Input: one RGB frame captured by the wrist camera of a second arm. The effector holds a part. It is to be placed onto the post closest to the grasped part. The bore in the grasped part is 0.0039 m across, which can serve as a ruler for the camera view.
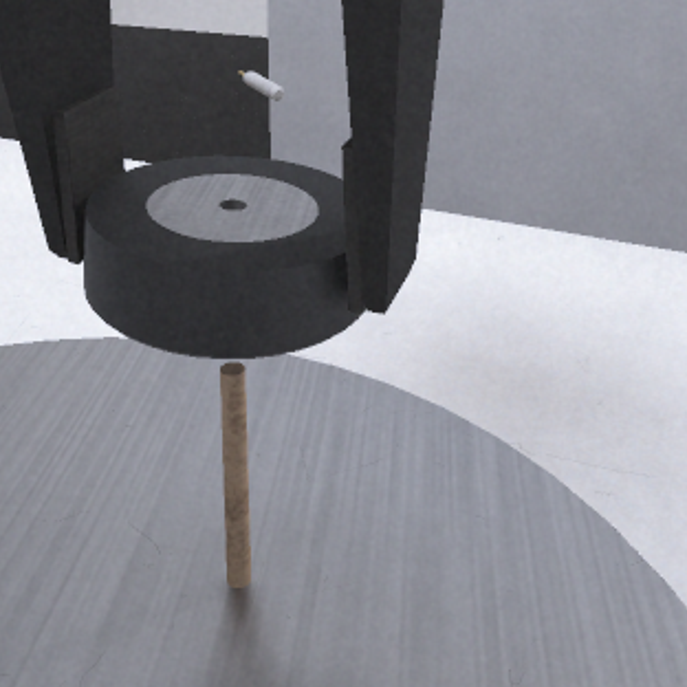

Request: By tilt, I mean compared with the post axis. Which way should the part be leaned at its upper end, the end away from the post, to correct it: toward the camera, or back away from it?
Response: Back away from it
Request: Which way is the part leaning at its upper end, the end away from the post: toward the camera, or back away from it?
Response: Toward the camera
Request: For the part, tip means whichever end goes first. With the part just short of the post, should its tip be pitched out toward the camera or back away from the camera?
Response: Out toward the camera
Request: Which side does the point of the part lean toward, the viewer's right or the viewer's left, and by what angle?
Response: The viewer's left, 4.3°
